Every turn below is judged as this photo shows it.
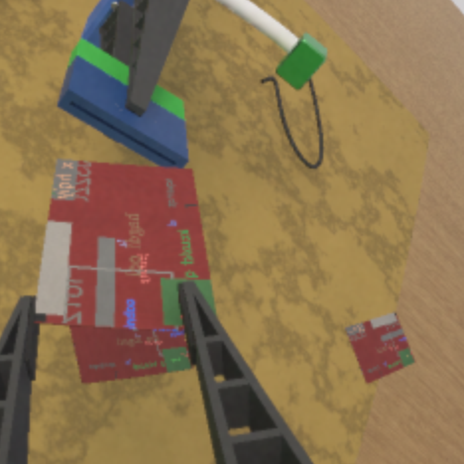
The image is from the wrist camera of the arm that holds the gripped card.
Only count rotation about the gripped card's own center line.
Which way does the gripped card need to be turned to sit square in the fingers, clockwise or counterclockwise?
Counterclockwise
